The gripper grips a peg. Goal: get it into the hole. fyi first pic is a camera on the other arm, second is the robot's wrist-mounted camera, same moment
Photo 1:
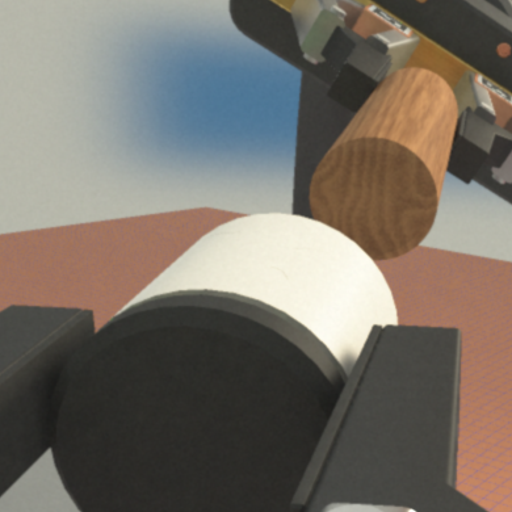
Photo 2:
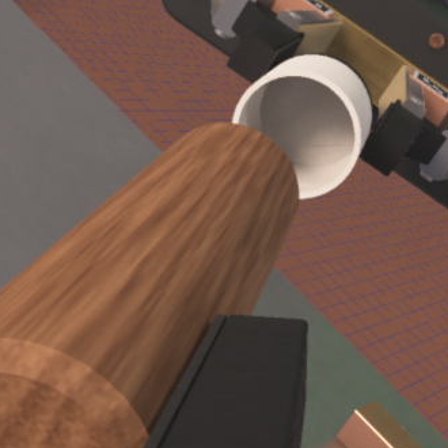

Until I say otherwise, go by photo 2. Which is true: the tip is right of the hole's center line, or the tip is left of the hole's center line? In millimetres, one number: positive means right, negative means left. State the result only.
-2
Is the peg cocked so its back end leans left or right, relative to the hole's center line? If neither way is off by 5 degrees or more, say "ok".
ok
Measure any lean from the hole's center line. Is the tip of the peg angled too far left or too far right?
Too far left
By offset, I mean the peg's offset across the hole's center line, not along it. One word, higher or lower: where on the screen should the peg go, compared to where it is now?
lower
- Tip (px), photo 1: (372, 203)
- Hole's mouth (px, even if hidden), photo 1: (282, 324)
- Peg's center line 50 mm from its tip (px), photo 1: (399, 144)
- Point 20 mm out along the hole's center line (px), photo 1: (315, 274)
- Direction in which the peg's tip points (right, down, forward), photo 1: [0.00, 0.34, -0.94]
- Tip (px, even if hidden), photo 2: (230, 190)
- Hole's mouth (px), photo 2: (295, 135)
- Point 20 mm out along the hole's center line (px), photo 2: (280, 154)
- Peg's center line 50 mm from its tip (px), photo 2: (152, 292)
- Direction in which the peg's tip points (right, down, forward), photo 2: [0.06, -0.32, 0.94]
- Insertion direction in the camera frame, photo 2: [0.10, -0.32, 0.94]
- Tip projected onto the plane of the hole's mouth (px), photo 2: (288, 125)
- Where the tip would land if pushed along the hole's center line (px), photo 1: (302, 318)
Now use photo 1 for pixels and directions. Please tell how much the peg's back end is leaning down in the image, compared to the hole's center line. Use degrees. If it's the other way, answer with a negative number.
-1
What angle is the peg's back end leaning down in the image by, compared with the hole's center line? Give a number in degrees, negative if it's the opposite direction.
-1
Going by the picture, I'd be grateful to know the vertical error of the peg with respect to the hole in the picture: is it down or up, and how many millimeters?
Up, 1 mm
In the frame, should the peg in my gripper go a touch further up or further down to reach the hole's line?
down
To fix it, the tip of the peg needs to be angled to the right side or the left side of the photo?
It needs to be angled to the left side.
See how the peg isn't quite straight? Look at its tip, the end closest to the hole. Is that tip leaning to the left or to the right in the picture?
Right
